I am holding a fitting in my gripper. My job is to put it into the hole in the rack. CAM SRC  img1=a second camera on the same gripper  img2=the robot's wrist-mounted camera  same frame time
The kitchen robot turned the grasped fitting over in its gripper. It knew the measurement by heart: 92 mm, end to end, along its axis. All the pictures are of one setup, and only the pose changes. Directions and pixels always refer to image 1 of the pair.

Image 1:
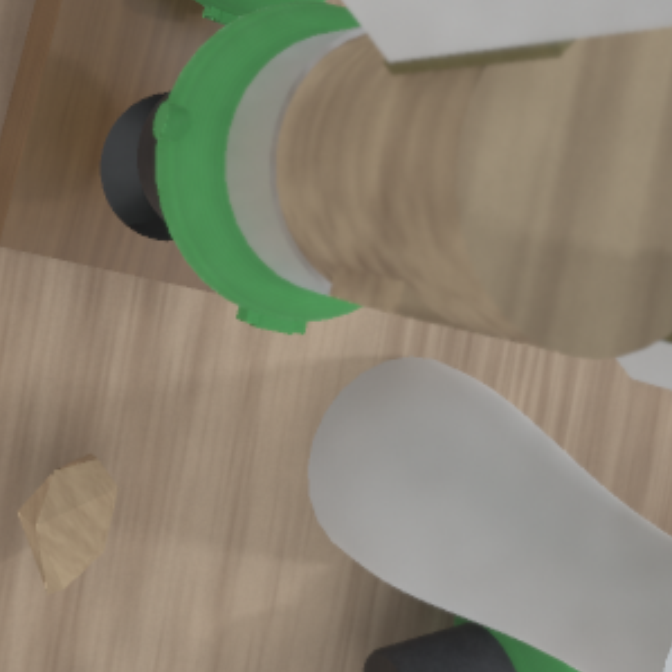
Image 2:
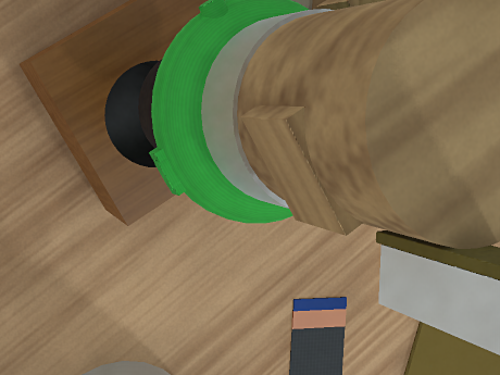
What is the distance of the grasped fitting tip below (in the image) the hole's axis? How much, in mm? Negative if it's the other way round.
-3
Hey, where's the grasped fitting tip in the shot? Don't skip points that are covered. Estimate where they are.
(209, 157)
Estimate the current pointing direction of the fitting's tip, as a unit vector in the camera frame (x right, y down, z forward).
[-0.35, -0.03, 0.94]

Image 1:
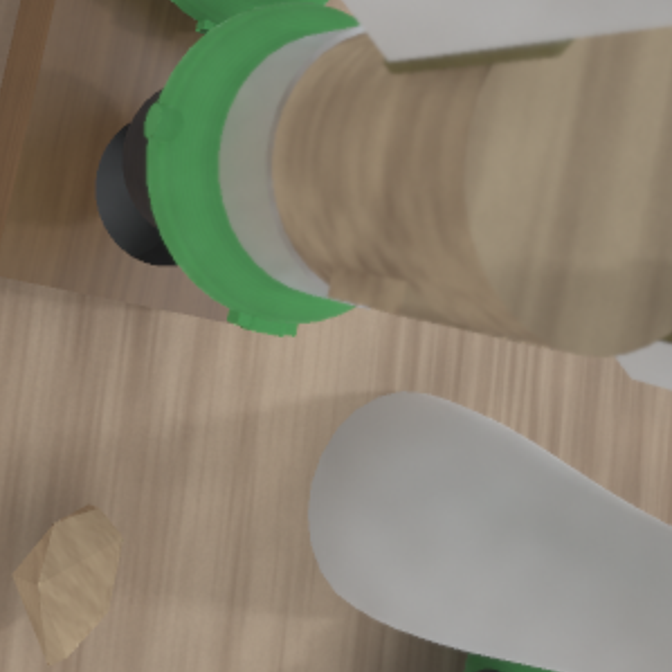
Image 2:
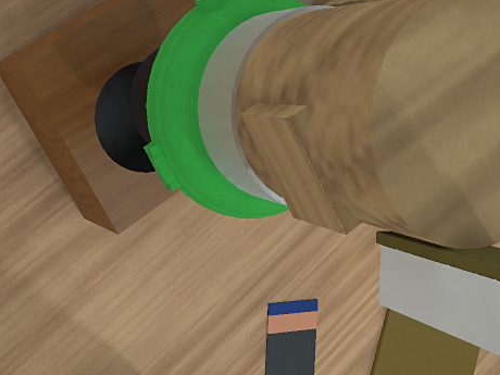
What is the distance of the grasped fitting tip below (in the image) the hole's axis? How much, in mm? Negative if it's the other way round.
-5
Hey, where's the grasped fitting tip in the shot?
(194, 160)
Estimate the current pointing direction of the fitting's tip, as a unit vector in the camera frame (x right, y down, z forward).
[-0.38, -0.02, 0.93]

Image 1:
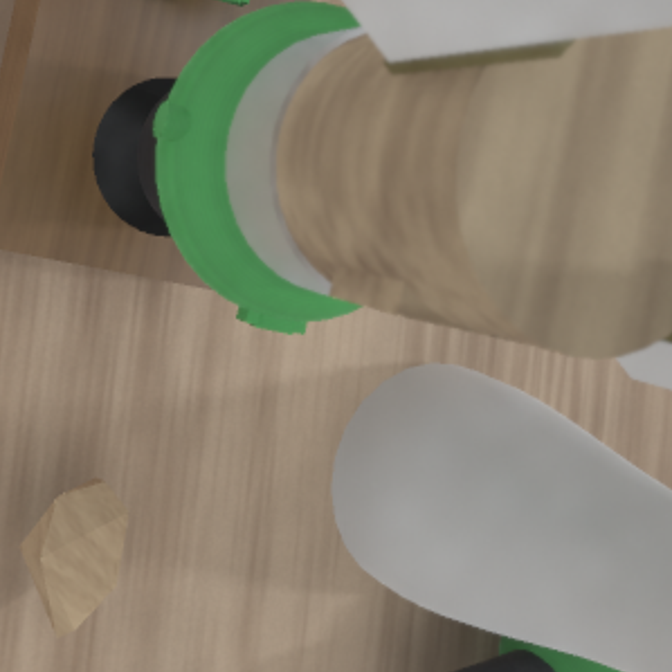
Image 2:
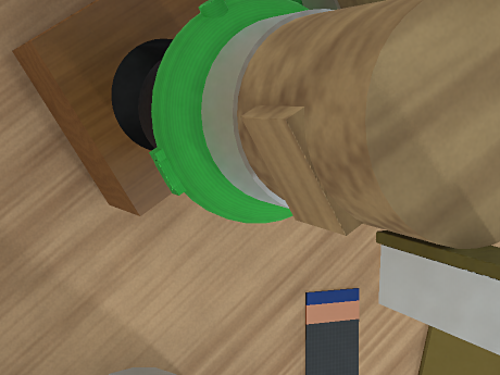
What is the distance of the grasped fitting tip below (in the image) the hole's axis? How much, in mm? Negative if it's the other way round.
0
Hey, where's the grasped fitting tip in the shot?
(209, 157)
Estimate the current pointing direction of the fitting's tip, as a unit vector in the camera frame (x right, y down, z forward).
[-0.35, -0.03, 0.94]

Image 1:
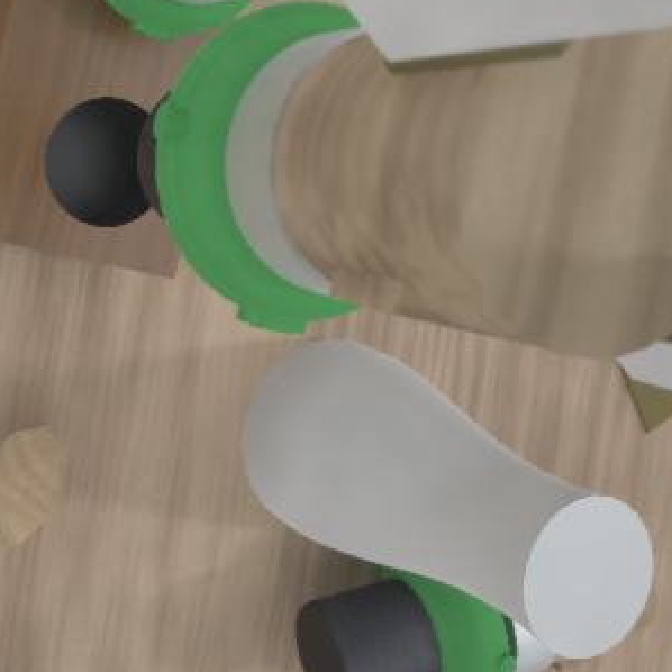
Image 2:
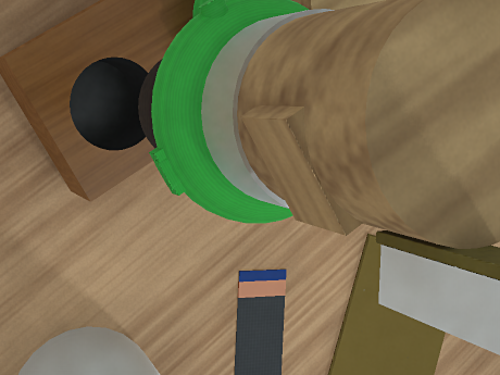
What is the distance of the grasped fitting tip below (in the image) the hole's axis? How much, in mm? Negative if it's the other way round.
-2
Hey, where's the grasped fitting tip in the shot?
(209, 157)
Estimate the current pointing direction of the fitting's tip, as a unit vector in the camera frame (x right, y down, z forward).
[-0.35, -0.03, 0.94]
